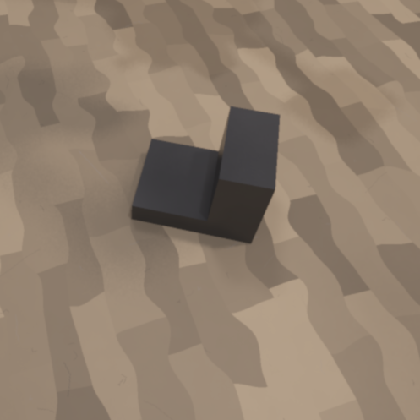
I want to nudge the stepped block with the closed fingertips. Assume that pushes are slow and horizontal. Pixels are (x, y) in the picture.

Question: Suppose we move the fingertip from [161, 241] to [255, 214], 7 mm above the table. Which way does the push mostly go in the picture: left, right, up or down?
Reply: right

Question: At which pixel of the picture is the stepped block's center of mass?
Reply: [220, 178]

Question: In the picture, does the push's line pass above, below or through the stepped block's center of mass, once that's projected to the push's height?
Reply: Below it

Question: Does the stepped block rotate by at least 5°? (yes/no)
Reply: yes
